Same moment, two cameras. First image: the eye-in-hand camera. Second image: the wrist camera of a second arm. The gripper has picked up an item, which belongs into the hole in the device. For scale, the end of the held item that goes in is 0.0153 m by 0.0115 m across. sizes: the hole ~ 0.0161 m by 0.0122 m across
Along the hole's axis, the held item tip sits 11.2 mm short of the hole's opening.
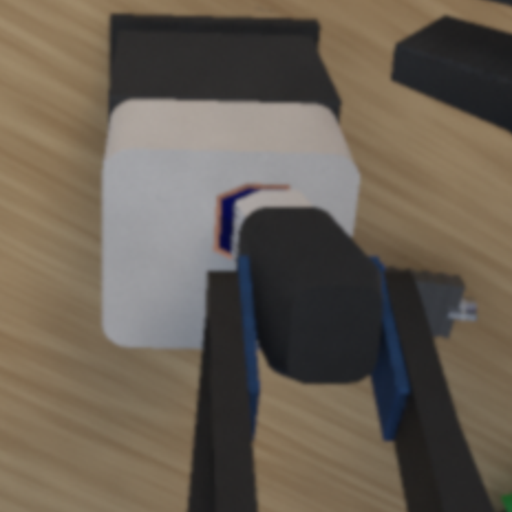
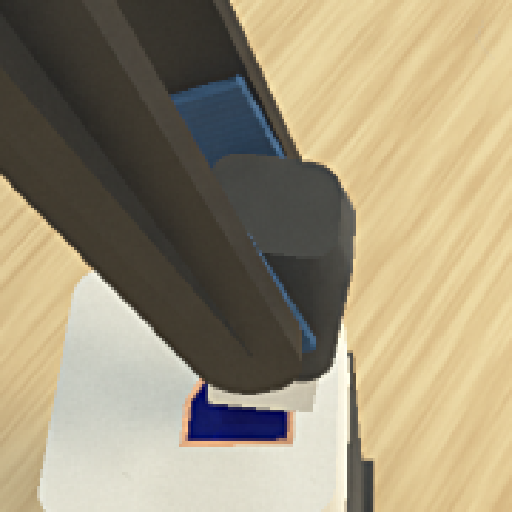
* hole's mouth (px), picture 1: [250, 224]
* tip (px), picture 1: [264, 229]
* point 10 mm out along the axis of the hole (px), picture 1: [255, 251]
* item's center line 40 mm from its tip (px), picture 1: [330, 328]
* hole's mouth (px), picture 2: [239, 407]
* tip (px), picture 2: [263, 374]
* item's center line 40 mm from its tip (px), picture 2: [274, 216]
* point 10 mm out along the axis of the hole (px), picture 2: [229, 372]
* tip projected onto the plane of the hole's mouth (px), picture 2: [272, 413]
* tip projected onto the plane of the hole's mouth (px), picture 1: [258, 200]
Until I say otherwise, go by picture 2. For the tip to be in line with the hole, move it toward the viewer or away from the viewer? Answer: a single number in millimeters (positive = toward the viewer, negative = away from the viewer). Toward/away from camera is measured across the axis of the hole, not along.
-2.6
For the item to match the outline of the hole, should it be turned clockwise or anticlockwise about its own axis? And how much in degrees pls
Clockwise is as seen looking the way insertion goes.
anticlockwise, 2 deg
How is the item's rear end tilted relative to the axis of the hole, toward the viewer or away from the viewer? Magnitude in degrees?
toward, 10 deg
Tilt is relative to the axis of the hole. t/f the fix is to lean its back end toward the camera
false
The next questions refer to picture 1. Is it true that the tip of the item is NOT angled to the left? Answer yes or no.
no
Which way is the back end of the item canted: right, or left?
It's canted right.
